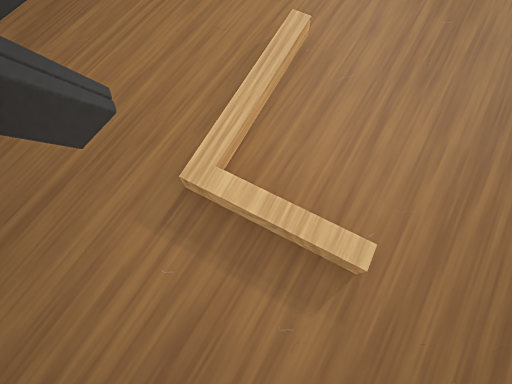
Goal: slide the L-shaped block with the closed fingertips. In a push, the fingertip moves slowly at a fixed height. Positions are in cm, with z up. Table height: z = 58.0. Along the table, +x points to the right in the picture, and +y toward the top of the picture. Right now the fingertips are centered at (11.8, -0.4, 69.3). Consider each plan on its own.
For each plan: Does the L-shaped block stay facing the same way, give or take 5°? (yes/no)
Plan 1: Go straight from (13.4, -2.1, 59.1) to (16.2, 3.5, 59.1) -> yes
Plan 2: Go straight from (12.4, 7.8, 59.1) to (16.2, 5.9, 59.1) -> yes
